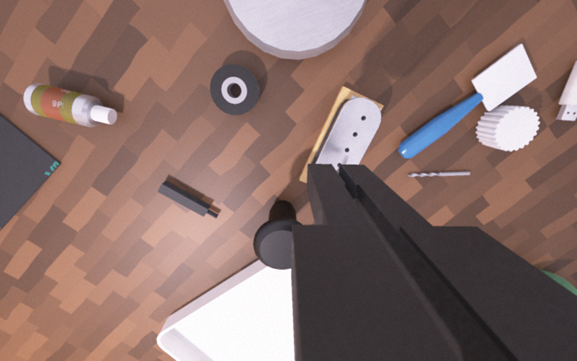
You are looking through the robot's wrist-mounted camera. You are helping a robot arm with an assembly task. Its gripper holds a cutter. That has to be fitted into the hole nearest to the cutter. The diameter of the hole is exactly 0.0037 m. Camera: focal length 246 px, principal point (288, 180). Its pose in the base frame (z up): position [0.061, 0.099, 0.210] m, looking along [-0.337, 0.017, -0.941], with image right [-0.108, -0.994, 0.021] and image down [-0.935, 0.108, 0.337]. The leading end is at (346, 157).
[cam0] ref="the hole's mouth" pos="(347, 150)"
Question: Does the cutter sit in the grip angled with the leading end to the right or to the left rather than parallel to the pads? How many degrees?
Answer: Right, 20°

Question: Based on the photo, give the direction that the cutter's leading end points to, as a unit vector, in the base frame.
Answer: [-0.04, -0.34, -0.94]

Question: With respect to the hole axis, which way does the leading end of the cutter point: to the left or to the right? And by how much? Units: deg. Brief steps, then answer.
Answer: Leading end at (346, 157)
30 mm back along its center line: (340, 168)
If it were straight, that would be at (358, 169)
The difference has a component of 16.6 px to the left
At about 1.6 px/mm, that's 16.6 / 1.6 = 10.4 mm
Its tail end leans asin(10.4 / 30) = 20° that way, so its leading end points to the right
So: Right, 20°

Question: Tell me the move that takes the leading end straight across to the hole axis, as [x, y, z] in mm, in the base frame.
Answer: [2.6, -3.3, 0.0]

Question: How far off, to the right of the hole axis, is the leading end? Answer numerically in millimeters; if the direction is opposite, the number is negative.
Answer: -3.0

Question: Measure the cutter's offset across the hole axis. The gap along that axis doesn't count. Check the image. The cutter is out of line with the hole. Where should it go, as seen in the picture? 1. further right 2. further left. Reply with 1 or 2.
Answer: 1

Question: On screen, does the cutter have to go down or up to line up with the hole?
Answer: Up

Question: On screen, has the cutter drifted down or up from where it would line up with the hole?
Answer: Down

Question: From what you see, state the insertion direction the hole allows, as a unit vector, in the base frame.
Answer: [0.00, 0.00, -1.00]

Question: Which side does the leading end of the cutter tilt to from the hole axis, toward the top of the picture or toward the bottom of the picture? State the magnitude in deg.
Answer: 0°

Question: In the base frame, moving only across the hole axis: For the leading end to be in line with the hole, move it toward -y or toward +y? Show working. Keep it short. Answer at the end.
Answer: Move to the right ≈ 3.0 mm, along [-0.11, -0.99, 0.00]
Move toward the bottom of the picture ≈ -3.0 mm, along [-0.99, 0.11, 0.00]
y: 3.0 × -0.99 + -3.0 × 0.11 = -3.3 mm
So: -y
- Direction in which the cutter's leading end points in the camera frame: [0.33, -0.31, 0.89]
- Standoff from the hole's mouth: 11.4 mm
